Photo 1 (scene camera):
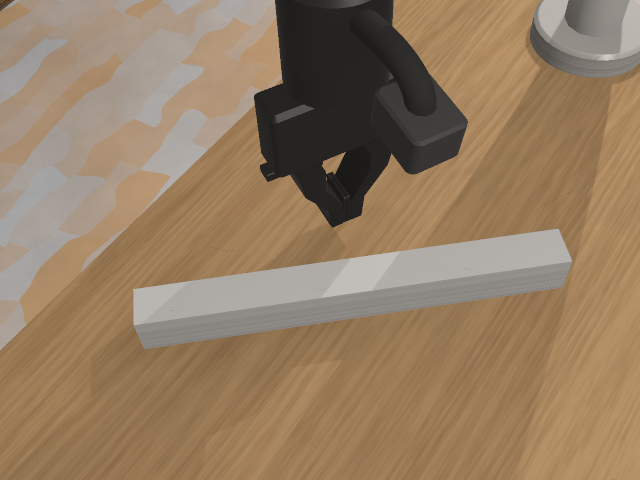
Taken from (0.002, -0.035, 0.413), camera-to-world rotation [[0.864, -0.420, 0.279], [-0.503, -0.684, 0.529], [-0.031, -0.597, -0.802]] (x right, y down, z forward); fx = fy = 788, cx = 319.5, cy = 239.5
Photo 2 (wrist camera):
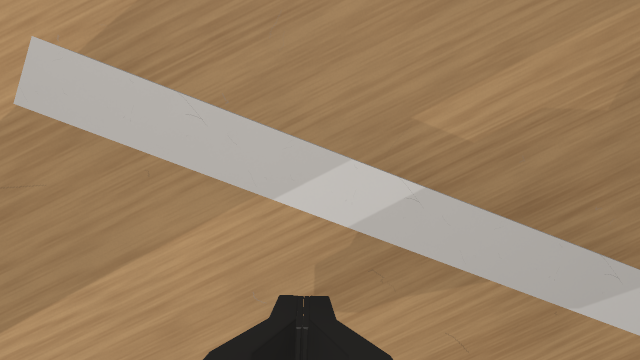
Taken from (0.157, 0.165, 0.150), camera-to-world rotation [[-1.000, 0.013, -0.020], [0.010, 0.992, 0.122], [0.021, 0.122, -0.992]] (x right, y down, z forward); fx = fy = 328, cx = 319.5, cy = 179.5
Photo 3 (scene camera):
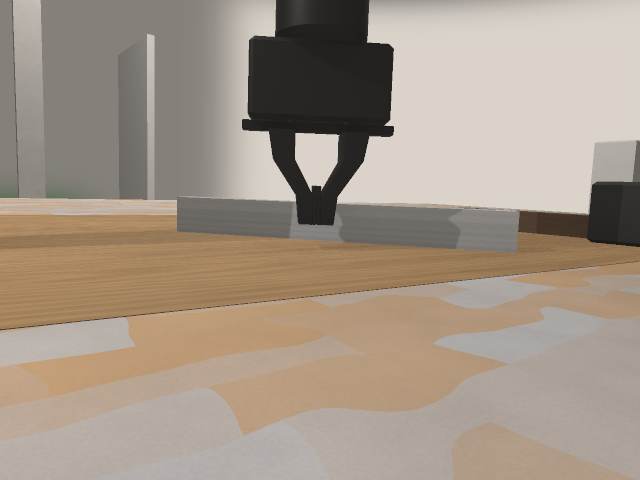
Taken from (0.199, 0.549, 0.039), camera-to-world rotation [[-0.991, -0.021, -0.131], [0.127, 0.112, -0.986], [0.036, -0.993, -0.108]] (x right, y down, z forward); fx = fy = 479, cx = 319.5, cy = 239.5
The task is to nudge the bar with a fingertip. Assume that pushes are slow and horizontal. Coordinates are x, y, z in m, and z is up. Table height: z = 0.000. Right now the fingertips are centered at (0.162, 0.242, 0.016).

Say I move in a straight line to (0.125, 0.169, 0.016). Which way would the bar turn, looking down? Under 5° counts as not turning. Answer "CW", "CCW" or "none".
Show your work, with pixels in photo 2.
The push goes from (303, 321) to (391, 149).
In photo 2, it goes mostly up.
The center of mass is at (356, 192).
The push's line passes right of the center of mass.
Pushing up, right of the center of mass, turns it counterclockwise.
Answer: CCW
